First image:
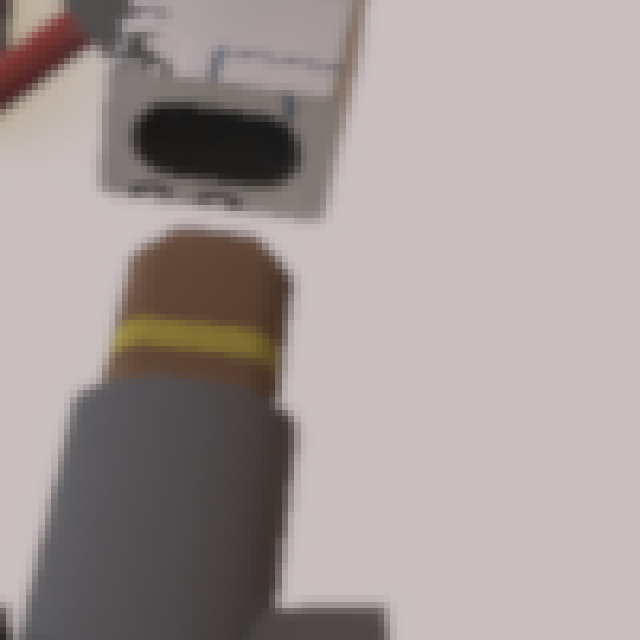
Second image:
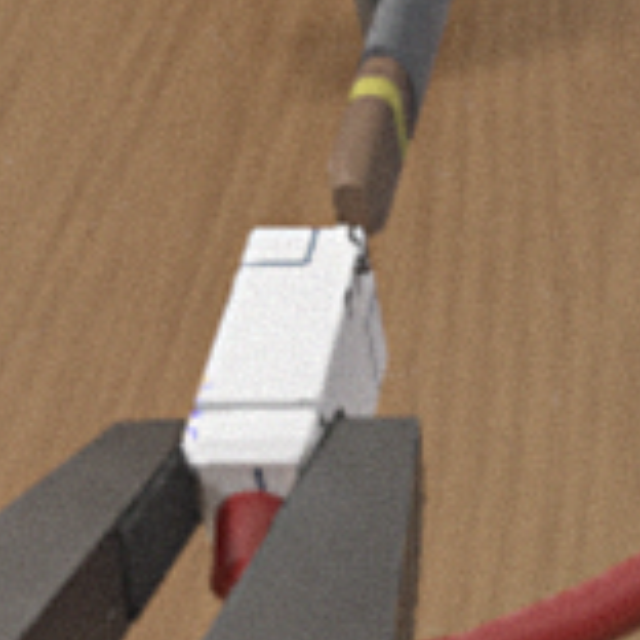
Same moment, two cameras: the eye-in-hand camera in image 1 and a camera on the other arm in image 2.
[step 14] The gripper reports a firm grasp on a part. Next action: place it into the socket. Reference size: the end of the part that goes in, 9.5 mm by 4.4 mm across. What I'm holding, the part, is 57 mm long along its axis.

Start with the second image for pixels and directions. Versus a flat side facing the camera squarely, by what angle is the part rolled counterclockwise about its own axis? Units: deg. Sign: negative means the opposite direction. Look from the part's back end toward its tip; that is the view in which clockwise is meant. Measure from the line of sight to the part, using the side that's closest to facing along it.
-22
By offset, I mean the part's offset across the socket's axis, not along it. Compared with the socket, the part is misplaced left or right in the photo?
Right
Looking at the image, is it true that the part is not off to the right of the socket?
No
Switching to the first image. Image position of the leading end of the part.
(215, 250)
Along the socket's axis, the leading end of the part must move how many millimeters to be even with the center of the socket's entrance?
12.7 mm
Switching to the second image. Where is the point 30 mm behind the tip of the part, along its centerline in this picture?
(407, 34)
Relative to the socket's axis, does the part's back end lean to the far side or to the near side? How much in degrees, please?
far side, 3°
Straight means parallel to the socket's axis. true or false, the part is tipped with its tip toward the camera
true
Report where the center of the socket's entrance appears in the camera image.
(321, 297)
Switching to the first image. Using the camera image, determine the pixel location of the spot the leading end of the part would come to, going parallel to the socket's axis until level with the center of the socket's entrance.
(243, 150)
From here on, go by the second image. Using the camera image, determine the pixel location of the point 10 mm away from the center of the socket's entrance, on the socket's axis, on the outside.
(342, 219)
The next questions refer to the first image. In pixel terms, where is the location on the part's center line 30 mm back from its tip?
(163, 548)
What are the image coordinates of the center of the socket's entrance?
(217, 145)
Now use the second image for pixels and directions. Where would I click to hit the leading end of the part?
(351, 214)
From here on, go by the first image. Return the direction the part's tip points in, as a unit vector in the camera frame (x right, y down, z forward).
[-0.09, -0.52, 0.85]
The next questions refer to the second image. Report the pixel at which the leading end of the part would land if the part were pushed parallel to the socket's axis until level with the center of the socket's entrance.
(324, 312)
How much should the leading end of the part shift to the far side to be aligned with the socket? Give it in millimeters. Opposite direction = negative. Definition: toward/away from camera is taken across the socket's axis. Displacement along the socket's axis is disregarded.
-1.5
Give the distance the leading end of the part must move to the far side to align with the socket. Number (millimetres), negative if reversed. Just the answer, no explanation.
-1.5
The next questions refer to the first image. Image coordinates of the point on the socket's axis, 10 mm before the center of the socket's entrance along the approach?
(193, 223)
